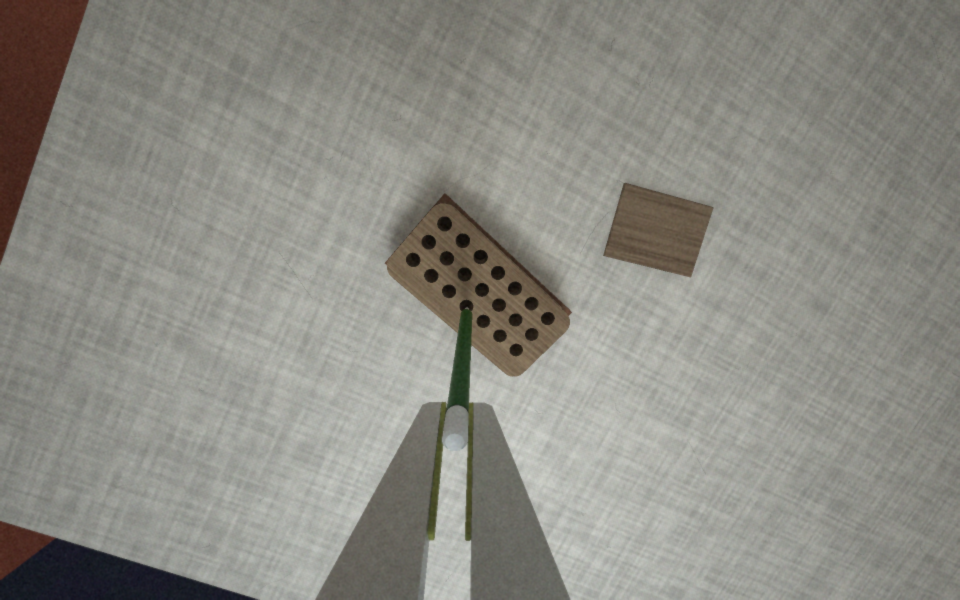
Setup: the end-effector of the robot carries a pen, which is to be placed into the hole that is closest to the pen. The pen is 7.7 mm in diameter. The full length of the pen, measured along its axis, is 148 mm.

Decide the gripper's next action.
It's lined up and straight, so slide it straight in.

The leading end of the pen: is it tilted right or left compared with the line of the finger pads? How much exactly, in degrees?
0°

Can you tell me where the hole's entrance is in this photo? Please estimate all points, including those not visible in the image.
(466, 306)

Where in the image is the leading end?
(467, 307)

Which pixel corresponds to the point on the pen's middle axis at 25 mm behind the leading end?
(466, 317)

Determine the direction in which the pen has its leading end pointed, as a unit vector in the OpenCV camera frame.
[-0.01, -0.25, 0.97]

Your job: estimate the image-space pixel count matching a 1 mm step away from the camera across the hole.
1.4

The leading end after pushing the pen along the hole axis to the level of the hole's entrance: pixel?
(467, 307)

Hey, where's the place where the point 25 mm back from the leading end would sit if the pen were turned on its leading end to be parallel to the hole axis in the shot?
(466, 317)
